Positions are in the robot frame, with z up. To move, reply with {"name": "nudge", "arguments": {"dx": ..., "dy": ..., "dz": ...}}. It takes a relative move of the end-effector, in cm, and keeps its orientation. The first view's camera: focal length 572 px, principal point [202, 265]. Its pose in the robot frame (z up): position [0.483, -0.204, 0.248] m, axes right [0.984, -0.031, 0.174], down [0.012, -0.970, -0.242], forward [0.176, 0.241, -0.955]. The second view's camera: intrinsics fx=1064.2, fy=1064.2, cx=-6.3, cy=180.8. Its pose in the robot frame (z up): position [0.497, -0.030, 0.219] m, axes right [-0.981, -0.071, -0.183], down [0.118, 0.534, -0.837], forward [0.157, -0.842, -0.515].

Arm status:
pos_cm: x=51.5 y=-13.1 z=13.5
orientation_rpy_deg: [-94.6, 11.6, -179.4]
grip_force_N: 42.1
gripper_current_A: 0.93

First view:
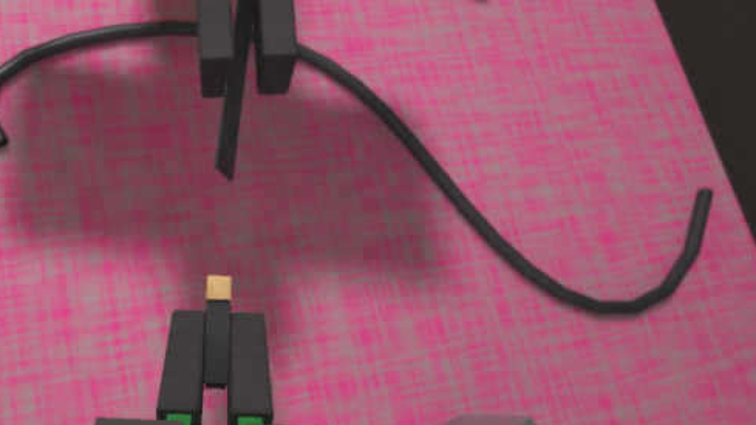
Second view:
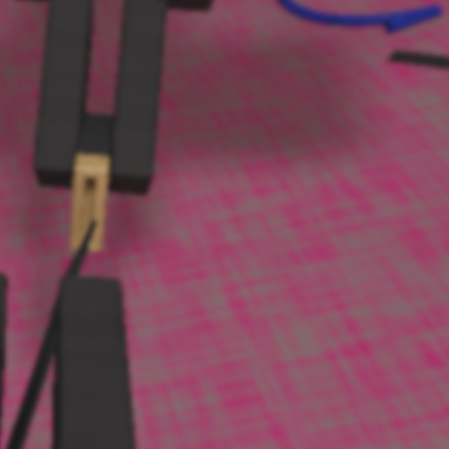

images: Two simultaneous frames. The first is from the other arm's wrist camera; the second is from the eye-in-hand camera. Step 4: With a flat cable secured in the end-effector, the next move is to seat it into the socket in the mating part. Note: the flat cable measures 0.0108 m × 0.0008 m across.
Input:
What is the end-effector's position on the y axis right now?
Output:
-13.1

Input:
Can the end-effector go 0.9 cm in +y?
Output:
{"name": "nudge", "arguments": {"dx": 0.0, "dy": 0.9, "dz": 0.0}}
